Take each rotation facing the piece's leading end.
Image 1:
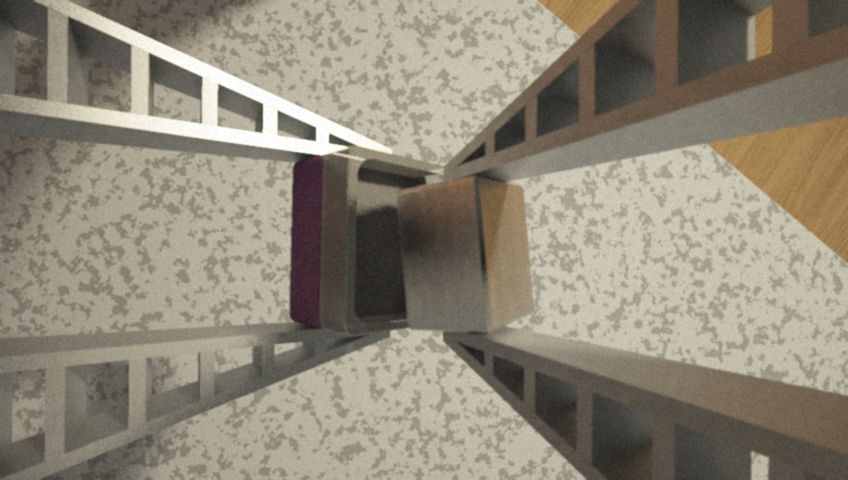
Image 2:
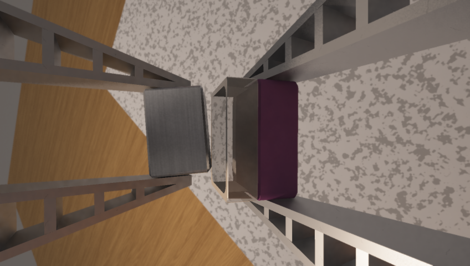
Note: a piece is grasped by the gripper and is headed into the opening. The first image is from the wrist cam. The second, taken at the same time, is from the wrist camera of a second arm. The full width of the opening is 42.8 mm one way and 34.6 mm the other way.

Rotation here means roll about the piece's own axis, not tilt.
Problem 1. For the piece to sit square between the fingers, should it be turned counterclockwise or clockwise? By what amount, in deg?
counterclockwise, 3°

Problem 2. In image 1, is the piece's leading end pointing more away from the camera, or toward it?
away
